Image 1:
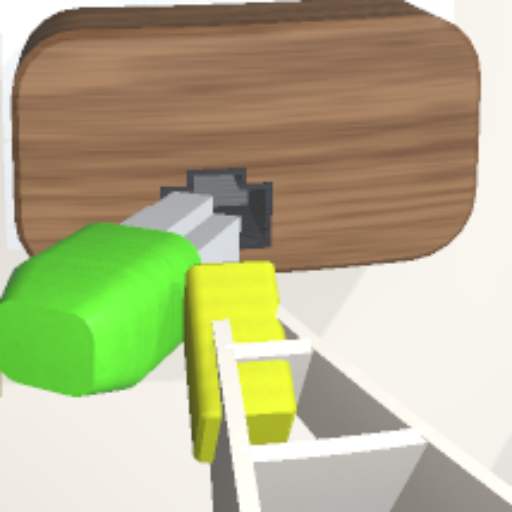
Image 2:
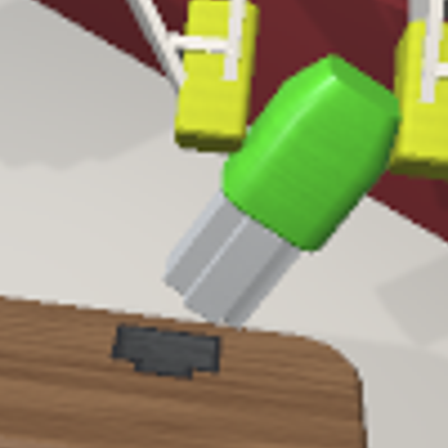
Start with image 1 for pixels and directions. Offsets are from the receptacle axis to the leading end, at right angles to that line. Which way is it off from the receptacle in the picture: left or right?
Left
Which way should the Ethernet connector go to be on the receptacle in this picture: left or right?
right
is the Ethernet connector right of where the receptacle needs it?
no
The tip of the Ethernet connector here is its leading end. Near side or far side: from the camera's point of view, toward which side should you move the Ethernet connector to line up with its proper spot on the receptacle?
Far side
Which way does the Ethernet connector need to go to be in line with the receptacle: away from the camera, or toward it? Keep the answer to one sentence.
It needs to go away from the camera.
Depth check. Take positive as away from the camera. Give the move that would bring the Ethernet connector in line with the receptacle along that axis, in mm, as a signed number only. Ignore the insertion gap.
+2
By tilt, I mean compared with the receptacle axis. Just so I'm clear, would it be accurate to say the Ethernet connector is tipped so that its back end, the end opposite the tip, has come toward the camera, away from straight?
Yes
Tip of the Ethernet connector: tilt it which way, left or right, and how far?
27° to the left
